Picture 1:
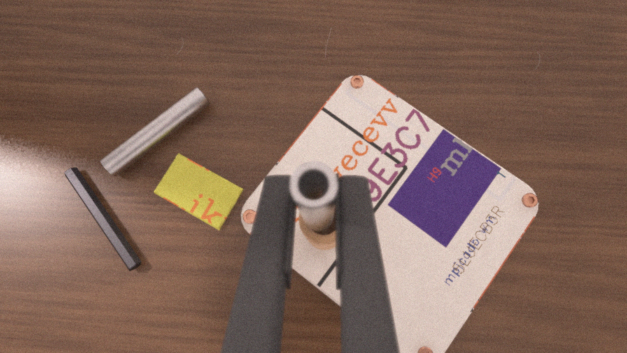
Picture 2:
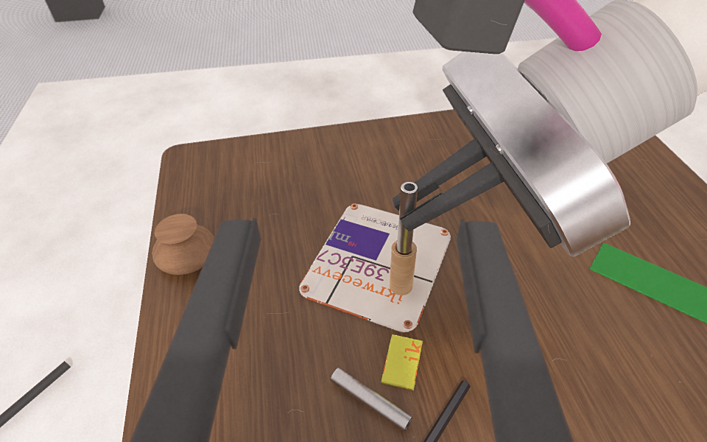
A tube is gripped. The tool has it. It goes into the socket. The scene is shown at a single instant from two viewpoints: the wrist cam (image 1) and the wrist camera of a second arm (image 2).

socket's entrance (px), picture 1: (323, 218)
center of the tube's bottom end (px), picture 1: (318, 215)
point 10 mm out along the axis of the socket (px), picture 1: (323, 214)
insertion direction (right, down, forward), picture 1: [0.04, 0.22, 0.98]
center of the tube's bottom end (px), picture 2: (404, 247)
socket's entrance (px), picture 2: (404, 247)
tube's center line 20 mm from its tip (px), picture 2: (406, 225)
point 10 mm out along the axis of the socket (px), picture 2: (405, 236)
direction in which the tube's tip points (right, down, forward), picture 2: [0.02, 0.69, 0.72]
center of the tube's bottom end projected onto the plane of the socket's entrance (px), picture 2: (404, 250)
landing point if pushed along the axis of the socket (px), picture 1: (318, 216)
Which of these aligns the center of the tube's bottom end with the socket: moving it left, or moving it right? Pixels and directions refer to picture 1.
right
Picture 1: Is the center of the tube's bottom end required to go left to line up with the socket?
no
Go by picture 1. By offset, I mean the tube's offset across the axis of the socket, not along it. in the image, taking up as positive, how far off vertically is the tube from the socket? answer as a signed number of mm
+0.7 mm
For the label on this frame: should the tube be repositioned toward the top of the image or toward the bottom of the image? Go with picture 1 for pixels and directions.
Bottom
